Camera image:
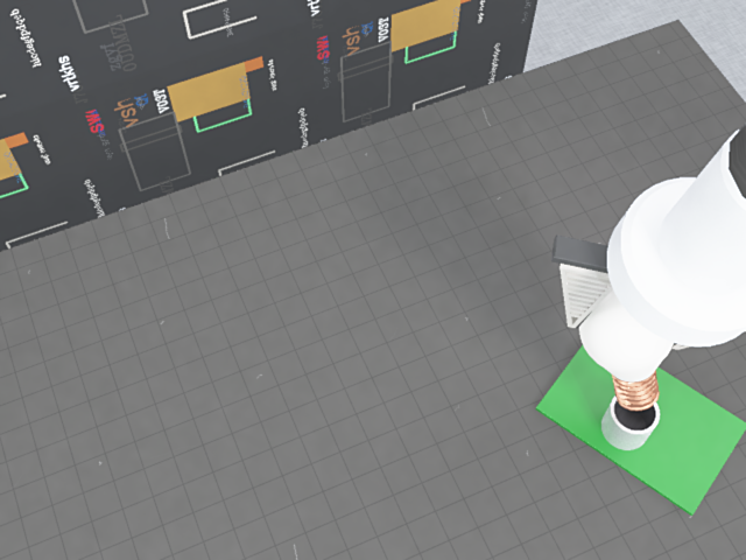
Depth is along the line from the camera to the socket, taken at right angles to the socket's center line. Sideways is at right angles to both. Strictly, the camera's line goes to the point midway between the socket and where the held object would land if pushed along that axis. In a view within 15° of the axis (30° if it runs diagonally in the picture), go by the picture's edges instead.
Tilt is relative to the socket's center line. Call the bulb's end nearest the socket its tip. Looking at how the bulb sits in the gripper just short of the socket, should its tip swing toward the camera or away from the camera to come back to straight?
Its tip should swing 8° away from the camera.
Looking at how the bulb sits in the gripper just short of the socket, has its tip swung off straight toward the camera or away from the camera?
Its tip has swung 8° toward the camera.
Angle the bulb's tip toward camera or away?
away
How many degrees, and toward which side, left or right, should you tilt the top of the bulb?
25 degrees, right
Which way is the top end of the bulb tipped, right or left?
It's tipped left.
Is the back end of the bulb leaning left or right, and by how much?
Left, 25°
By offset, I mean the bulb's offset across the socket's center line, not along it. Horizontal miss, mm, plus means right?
-4 mm
